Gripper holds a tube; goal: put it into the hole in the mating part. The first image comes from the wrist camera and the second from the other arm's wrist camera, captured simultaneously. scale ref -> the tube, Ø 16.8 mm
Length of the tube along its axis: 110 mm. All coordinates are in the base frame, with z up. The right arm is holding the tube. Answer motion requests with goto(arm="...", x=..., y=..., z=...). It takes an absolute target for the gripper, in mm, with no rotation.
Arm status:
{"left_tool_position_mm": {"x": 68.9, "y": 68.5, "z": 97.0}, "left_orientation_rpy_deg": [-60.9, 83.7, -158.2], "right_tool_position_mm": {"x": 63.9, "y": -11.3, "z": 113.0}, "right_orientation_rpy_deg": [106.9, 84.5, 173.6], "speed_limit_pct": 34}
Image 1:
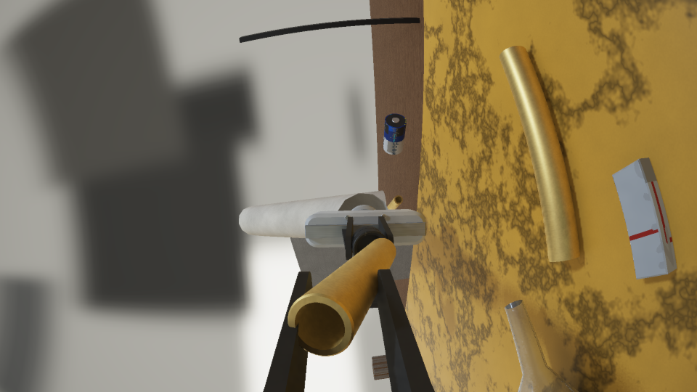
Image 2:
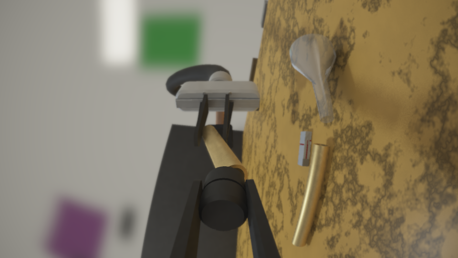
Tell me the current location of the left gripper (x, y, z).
{"x": 68.9, "y": 68.5, "z": 97.0}
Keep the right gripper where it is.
goto(arm="right", x=63.9, y=-11.3, z=113.0)
